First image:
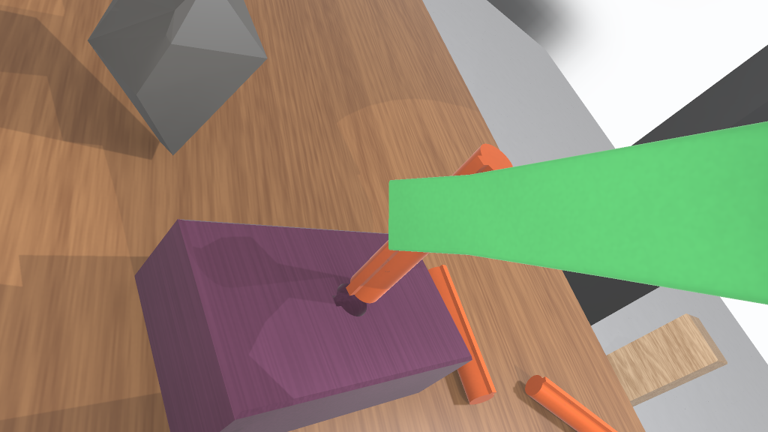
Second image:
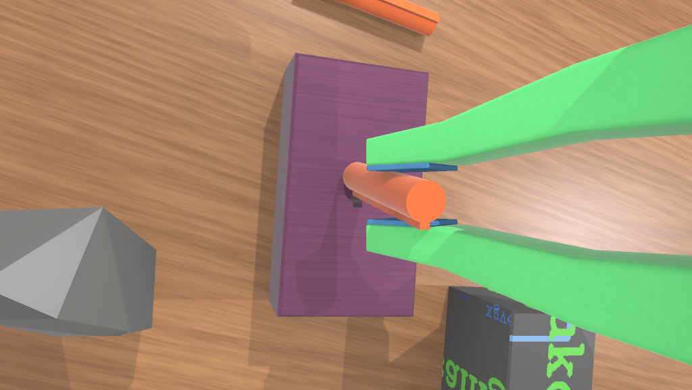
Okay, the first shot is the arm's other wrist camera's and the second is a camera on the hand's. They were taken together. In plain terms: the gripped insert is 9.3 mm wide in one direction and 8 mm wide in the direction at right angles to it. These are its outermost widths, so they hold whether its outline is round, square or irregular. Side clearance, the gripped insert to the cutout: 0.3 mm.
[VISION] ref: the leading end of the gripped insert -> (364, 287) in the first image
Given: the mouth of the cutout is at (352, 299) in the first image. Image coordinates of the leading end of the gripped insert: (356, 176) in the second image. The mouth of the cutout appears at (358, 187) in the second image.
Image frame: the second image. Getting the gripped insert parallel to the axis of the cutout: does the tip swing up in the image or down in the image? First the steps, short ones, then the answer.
Tip at (356, 176)
30 mm back along its center line: (395, 190)
If it were straight, that would be at (396, 171)
The difference has a component of 18.8 px down in the image
At about 4.61 px/mm, that's 18.8 / 4.61 = 4.1 mm
Its rear end leans asin(4.1 / 30) = 8° that way, so its tip points up in the image
Final answer: down
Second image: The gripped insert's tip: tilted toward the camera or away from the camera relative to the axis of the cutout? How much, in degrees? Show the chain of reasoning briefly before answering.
If it were straight, the gripped insert would be seen about 17° from end-on
It's seen about 17° from end-on
Its rear end leans 17 - 17 = 0°
Final answer: 0°
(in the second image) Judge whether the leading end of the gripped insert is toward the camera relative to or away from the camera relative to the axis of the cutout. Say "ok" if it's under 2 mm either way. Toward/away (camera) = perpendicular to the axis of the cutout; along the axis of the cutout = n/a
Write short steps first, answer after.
The second image: tip at (356, 176), cutout at (358, 187)
The first image: tip at (364, 287), cutout at (352, 299)
Let g be the gap along the axis, d the offset away from the second image's camera, and s the offset downward in the second image
s ≈ -3.1 mm
In the second image it looks -0.4 mm out along the axis: 0.29 g + 0.96 d + 0.04 s = -0.4
In the first image it looks 4.0 mm out along the axis: 0.78 g - 0.16 d - 0.61 s = 4.0
Solving: g = 2.5 mm, d = -1.0 mm
Final answer: ok
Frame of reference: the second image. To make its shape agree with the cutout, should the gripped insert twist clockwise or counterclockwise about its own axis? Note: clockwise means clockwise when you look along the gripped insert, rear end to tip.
clockwise
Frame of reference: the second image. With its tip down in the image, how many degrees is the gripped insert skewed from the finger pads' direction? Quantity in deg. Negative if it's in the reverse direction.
-8
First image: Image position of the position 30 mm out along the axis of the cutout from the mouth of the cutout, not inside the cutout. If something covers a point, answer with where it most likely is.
(442, 225)
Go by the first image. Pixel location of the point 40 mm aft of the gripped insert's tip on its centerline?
(476, 181)
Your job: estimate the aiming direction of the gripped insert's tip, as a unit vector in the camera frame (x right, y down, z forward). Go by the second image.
[-0.26, -0.14, 0.96]
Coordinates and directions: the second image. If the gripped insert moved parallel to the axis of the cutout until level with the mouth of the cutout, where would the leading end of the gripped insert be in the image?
(354, 176)
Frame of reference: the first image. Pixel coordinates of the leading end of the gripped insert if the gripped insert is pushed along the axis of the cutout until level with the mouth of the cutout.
(358, 293)
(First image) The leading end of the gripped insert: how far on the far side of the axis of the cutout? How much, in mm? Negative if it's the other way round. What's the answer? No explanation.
3.3
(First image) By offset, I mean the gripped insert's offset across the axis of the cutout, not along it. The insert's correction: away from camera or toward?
Toward the camera.
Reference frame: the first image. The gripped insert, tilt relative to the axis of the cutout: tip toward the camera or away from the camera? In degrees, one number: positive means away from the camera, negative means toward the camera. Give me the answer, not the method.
7
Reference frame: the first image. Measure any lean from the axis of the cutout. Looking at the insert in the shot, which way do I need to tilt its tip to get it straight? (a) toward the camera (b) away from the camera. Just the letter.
a
